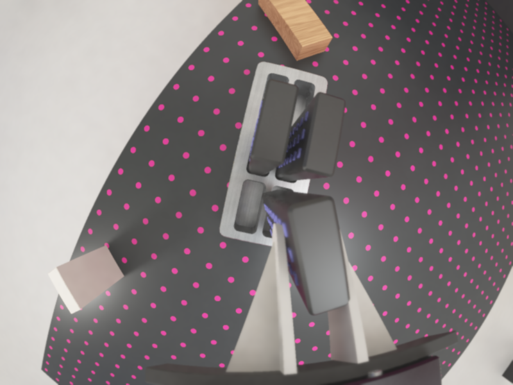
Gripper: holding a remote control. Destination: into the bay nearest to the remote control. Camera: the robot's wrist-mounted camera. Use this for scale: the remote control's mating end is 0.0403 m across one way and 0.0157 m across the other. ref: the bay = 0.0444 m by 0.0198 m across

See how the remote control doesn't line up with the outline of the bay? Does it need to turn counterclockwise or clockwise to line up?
clockwise

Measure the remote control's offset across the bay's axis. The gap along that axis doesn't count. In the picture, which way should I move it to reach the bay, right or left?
right

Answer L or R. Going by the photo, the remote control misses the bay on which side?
L

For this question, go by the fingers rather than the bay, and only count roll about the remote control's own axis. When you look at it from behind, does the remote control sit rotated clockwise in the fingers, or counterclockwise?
counterclockwise

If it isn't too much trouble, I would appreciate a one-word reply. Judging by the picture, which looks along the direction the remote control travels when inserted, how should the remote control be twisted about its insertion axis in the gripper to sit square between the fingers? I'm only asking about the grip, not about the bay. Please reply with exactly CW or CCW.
CW
